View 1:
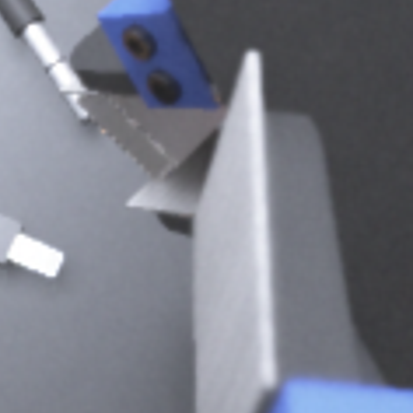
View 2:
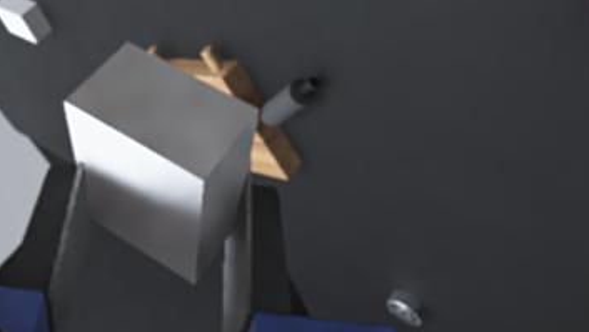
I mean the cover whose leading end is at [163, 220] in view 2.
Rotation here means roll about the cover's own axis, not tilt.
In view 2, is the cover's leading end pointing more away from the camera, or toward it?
away
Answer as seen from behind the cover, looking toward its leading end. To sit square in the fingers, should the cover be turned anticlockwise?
yes
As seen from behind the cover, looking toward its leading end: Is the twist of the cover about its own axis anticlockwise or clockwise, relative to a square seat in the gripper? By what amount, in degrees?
clockwise, 29.6°
